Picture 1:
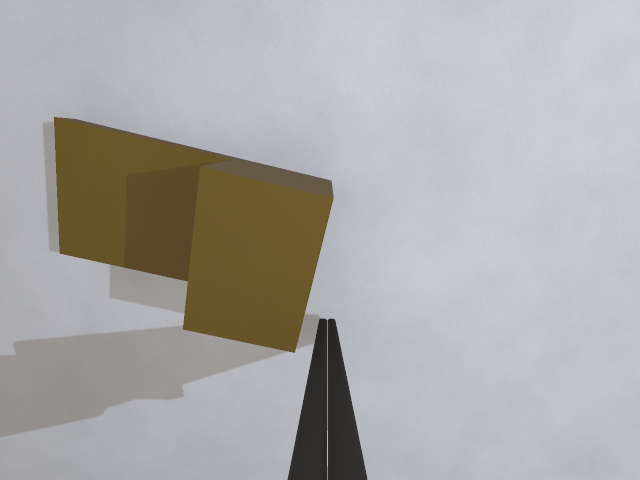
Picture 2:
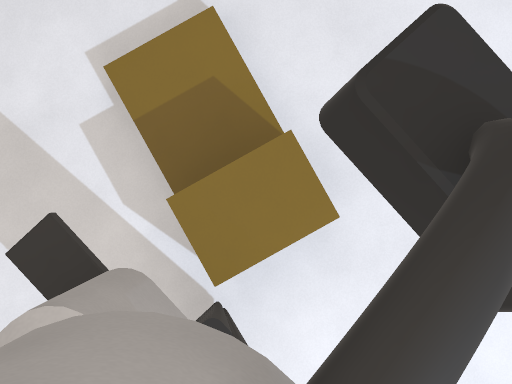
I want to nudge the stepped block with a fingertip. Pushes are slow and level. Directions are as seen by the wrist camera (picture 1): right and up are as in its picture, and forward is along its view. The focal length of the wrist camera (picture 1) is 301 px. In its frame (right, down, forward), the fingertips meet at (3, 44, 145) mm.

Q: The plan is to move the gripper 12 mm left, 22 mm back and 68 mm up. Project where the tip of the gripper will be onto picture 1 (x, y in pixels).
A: (298, 180)

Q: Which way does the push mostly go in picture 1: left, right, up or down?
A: up

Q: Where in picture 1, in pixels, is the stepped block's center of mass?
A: (228, 234)

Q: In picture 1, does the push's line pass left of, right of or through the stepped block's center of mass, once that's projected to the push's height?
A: Right of it

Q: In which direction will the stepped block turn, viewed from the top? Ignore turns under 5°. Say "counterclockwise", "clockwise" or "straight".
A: counterclockwise

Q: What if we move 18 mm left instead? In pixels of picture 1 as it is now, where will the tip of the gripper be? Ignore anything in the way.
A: (290, 331)

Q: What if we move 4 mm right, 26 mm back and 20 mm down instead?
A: (338, 401)
